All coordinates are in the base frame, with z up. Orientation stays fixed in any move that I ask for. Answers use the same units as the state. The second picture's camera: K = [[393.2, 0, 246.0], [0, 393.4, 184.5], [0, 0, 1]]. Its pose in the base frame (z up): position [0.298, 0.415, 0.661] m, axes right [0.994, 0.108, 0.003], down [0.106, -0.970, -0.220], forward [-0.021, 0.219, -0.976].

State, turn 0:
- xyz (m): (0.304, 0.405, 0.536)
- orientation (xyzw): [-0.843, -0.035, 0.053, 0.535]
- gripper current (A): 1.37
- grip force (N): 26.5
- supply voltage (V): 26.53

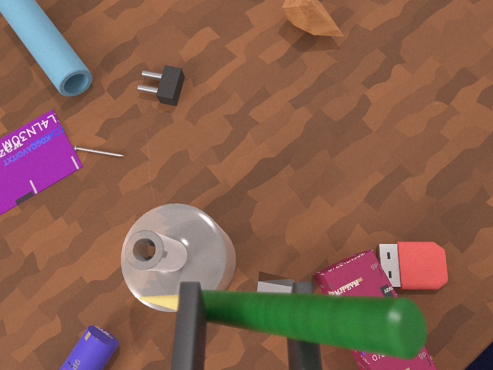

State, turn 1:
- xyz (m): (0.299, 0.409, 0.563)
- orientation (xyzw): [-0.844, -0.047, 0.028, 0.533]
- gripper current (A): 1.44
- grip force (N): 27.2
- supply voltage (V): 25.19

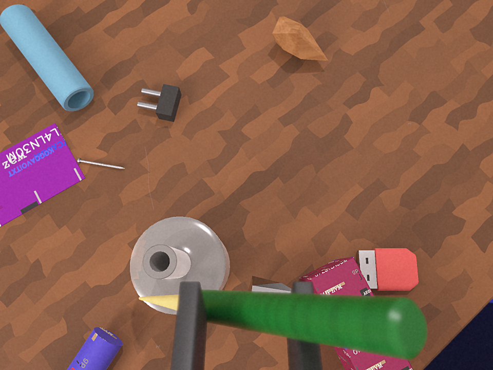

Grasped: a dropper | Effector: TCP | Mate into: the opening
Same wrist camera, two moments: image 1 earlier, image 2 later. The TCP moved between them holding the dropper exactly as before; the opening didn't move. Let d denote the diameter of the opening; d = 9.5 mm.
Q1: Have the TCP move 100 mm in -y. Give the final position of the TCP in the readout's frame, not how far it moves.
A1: (0.299, 0.309, 0.563)

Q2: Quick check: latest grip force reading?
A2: 27.2 N
